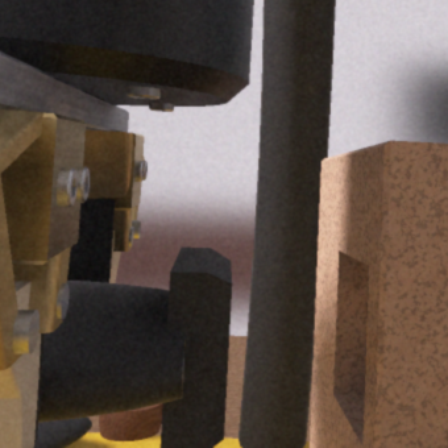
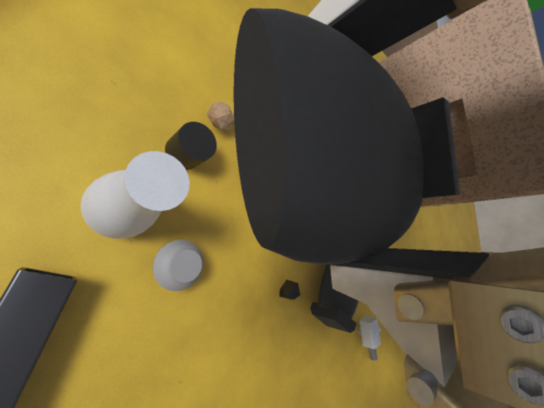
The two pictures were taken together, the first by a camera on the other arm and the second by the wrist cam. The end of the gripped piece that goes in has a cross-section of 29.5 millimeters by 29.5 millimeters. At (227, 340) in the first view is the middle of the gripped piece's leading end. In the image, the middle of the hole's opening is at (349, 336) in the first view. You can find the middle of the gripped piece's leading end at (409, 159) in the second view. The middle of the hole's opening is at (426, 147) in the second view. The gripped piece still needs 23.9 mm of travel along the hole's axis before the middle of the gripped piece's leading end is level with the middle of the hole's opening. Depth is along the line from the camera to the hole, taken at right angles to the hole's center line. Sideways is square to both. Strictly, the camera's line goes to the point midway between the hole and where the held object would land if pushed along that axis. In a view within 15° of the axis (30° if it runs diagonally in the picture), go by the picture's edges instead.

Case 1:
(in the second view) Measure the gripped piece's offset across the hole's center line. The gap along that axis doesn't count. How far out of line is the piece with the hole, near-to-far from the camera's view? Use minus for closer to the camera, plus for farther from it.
-4 mm
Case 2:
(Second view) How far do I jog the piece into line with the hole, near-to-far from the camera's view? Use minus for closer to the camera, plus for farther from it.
+4 mm
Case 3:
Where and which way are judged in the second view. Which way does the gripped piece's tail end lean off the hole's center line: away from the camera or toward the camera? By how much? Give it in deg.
0°
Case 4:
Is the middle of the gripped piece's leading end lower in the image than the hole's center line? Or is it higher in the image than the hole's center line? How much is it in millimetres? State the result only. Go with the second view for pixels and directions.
6 mm lower
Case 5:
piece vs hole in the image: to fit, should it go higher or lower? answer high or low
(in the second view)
high
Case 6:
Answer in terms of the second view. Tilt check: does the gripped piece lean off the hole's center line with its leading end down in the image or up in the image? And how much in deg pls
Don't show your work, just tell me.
0°
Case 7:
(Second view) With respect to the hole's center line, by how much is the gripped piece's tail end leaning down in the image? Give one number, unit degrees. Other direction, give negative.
0
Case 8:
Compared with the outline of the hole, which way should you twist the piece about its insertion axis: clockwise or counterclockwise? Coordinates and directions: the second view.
Twist it counterclockwise.
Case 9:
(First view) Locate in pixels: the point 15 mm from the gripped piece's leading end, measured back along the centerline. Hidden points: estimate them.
(141, 341)
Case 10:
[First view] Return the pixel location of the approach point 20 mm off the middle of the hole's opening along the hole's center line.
(247, 337)
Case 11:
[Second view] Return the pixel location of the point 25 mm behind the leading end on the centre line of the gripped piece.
(377, 152)
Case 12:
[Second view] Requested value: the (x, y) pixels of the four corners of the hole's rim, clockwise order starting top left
(385, 126), (462, 97), (477, 175), (395, 189)
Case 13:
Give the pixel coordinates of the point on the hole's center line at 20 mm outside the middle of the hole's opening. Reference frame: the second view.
(408, 142)
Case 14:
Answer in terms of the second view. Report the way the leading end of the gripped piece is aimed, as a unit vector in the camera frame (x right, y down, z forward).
[0.75, -0.03, 0.67]
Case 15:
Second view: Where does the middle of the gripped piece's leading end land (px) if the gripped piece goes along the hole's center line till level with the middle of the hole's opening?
(431, 163)
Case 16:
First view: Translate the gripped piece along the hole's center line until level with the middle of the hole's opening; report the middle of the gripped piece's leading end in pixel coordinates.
(356, 340)
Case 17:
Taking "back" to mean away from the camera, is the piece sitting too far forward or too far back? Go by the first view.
too far forward
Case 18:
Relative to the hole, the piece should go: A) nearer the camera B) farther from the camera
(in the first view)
B
